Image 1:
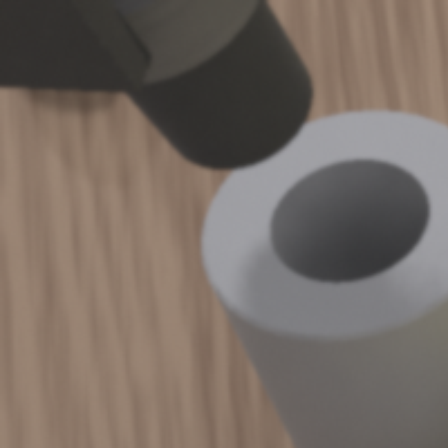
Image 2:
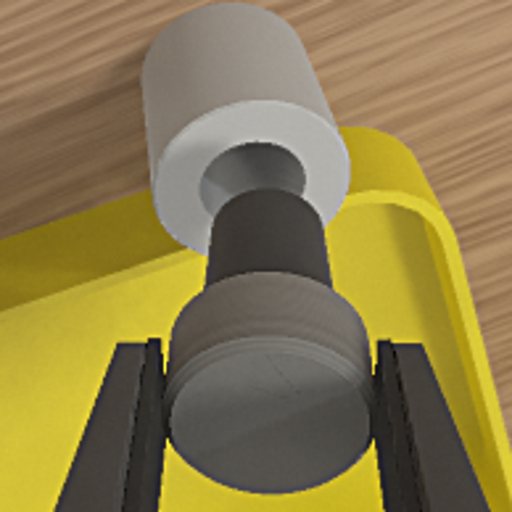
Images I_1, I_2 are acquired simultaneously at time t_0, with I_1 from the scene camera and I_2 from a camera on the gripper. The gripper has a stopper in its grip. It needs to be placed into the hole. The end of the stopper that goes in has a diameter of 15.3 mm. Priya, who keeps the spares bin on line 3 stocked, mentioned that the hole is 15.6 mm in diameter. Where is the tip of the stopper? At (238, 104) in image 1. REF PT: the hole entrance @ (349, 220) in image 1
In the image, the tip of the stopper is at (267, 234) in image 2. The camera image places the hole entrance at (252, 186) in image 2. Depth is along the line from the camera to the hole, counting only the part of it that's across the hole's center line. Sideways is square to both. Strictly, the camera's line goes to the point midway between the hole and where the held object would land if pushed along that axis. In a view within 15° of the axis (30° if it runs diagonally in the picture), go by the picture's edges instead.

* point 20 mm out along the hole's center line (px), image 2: (278, 286)
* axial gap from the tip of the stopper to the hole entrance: 16.7 mm
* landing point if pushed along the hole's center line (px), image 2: (247, 155)
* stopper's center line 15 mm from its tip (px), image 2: (268, 322)
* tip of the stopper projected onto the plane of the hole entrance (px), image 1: (292, 221)
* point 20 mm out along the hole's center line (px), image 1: (288, 77)
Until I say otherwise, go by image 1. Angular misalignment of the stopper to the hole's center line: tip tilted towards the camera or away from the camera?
away
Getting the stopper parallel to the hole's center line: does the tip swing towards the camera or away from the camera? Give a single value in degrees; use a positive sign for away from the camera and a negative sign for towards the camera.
-6
